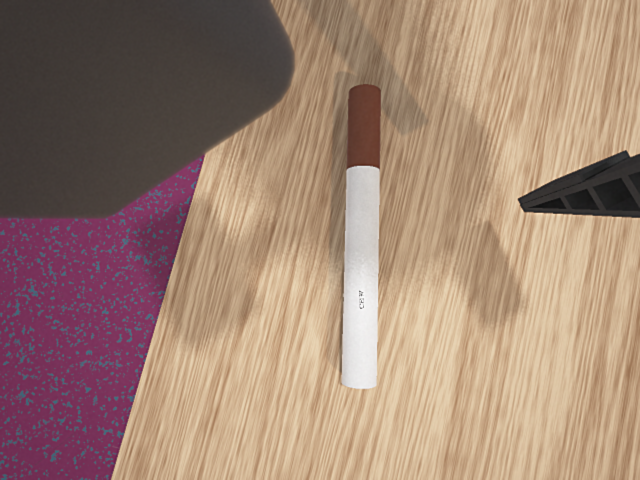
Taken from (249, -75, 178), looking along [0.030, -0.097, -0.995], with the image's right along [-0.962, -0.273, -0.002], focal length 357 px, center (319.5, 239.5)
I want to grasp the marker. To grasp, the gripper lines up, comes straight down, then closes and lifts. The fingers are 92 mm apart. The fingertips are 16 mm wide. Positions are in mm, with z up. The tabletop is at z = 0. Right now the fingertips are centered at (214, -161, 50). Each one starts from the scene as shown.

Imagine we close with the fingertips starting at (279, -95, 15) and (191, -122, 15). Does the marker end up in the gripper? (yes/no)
no

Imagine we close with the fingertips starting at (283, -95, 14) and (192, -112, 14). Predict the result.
It slips out of the fingers as they lift.

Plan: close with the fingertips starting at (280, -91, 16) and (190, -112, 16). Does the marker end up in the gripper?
No
